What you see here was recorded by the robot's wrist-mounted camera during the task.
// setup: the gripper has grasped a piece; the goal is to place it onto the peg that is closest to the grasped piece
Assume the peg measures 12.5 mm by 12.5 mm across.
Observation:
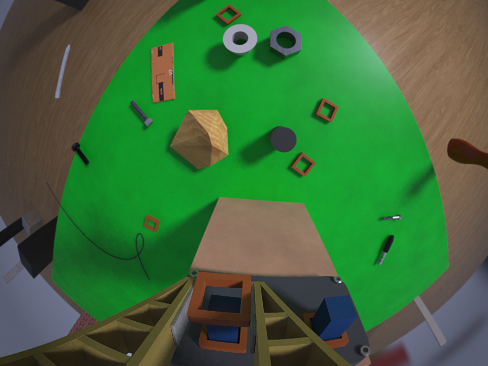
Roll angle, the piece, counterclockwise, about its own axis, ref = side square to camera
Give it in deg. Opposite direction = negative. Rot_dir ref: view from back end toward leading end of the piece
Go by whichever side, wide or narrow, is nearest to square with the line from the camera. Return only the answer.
-11
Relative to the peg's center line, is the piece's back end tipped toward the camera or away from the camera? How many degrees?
Toward, 2 deg
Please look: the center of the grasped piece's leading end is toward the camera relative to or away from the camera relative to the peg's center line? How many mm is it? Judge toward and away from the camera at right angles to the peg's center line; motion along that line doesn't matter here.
Toward, 0.3 mm
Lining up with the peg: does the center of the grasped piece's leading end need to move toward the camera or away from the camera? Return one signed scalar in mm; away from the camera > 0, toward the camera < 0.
0.3
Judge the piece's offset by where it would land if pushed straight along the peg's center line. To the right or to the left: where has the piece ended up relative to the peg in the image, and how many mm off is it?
To the left, 0.8 mm
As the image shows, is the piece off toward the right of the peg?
No
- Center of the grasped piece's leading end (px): (222, 301)
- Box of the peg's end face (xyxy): [205, 294, 241, 322]
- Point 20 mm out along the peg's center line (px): (223, 275)
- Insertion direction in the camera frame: [-0.06, 0.94, 0.34]
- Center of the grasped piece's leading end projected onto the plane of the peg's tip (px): (222, 308)
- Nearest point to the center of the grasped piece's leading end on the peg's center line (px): (224, 301)
